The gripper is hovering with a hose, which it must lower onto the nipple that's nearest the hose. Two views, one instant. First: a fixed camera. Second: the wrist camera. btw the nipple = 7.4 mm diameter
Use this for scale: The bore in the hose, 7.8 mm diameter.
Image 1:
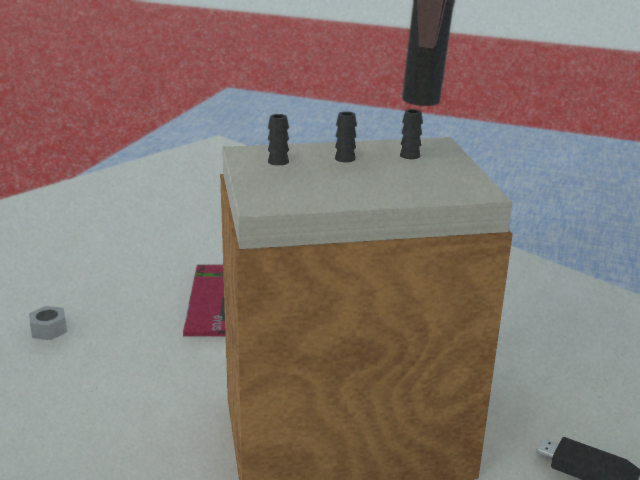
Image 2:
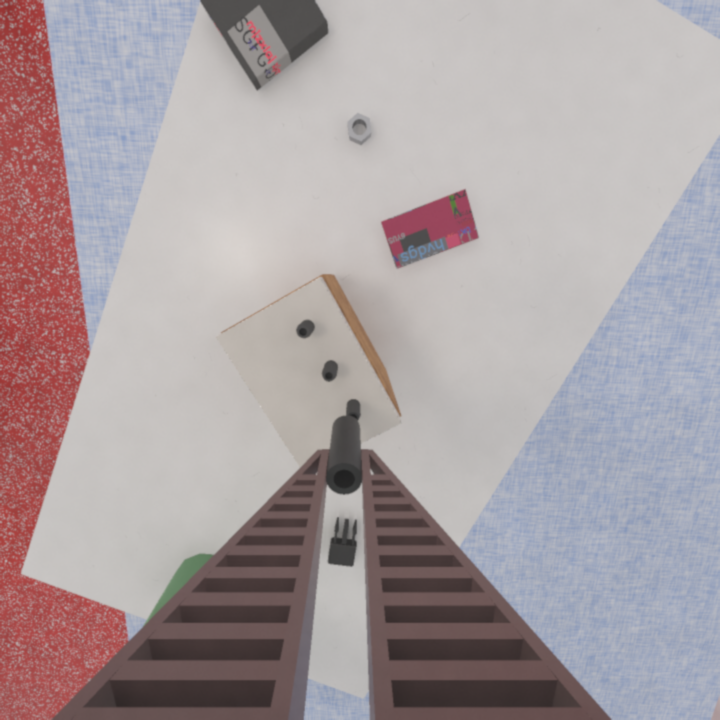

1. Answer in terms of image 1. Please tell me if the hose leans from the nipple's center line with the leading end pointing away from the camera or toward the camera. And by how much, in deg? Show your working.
If it were straight, the hose would be seen about 73° from end-on
It's seen about 73° from end-on
Its tail end leans 73 - 73 = 0°
=> 0 degrees

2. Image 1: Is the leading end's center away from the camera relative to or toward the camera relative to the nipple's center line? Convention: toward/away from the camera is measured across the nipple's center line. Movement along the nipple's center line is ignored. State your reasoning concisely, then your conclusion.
Image 1: leading end at x=420, y=100, nipple at x=413, y=111
Image 2: leading end at x=346, y=427, nipple at x=353, y=417
Let g be the gap along the axis, d the offset away from image 1's camera, and s the offset to the right in image 1
s ≈ 2.3 mm
In image 1 it looks 3.9 mm out along the axis: 0.95 g + 0.3 d = 3.9
In image 2 it looks -3.3 mm across the axis (right is positive): 0.98 d + 0.2 s = -3.3
Solving: g = 5.3 mm, d = -3.8 mm
=> toward
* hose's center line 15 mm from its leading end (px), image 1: x=426, y=57
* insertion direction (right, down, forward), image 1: [-0.02, 0.89, 0.45]
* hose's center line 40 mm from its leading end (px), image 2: x=344, y=478
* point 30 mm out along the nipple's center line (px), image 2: x=353, y=446
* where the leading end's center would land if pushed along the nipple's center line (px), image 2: x=346, y=423
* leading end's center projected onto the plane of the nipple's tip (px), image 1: x=419, y=115

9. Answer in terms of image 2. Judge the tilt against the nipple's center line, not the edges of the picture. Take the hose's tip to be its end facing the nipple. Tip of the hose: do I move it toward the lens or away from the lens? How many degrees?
Away from the lens, 3°

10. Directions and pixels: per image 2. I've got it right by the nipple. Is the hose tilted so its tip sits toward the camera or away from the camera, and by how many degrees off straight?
Tip toward the camera, 3°
